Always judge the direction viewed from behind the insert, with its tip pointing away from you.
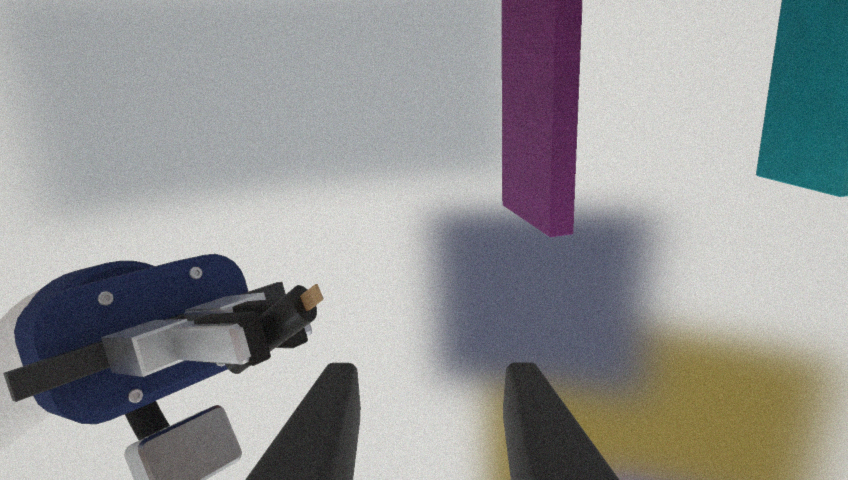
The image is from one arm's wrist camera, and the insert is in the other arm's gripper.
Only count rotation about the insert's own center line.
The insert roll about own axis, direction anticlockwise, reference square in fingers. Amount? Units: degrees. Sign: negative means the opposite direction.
5.0
